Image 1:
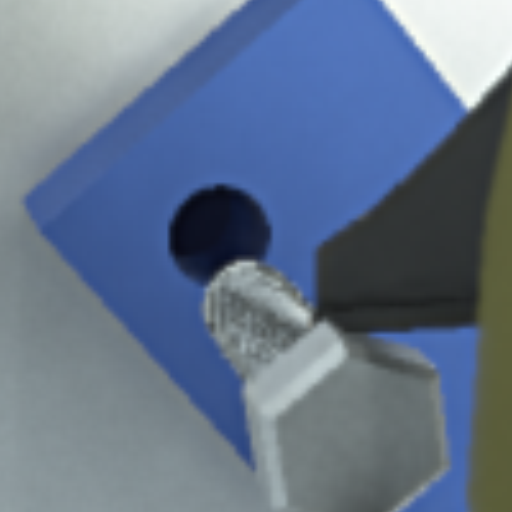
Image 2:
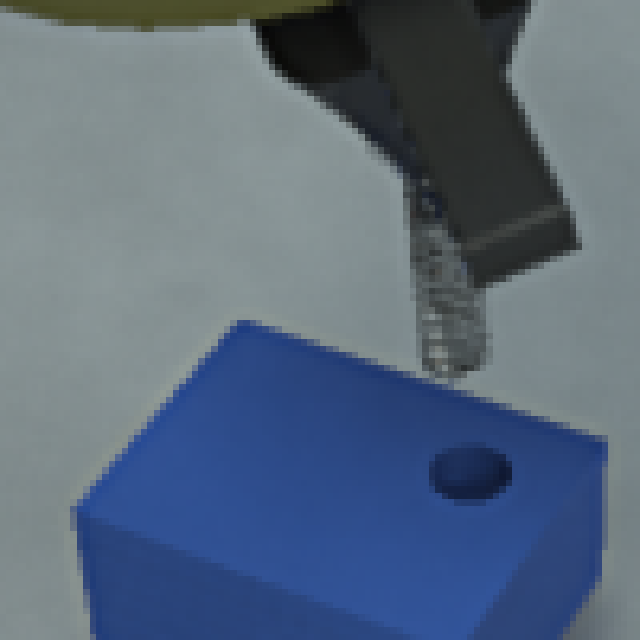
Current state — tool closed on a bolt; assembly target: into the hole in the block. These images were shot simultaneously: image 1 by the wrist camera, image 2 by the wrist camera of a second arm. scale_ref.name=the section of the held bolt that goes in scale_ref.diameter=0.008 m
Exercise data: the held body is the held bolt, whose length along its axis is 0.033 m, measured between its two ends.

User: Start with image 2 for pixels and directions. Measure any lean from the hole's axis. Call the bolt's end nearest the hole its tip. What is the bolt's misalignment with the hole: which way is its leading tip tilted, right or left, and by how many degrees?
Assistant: Right, 3.9 degrees
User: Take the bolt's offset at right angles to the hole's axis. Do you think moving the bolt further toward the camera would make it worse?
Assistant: No
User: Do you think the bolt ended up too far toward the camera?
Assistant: No
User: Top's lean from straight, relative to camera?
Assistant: 4.6° away from the camera.
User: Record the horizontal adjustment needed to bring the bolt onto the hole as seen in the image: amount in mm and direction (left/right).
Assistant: 1 mm right
